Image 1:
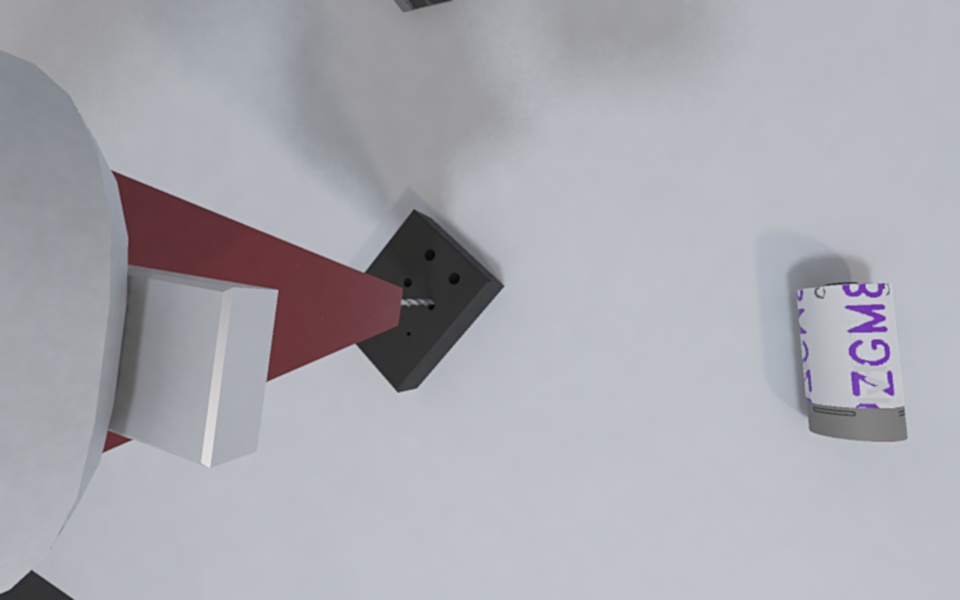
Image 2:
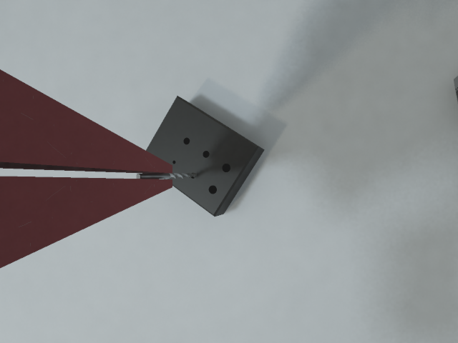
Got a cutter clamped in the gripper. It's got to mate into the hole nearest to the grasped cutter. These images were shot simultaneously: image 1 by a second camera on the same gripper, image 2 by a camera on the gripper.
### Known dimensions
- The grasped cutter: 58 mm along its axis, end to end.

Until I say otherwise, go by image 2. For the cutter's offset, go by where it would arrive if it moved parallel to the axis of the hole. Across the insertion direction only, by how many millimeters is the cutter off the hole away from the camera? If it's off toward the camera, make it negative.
-2 mm
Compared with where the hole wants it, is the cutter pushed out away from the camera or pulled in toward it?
Pulled in
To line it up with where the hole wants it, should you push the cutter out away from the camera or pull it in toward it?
Push out
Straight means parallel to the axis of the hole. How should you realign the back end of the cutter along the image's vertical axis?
Tilt it up
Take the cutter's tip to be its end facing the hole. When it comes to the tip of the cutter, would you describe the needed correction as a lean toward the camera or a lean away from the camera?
Away
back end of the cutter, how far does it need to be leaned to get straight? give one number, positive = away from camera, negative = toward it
-4°
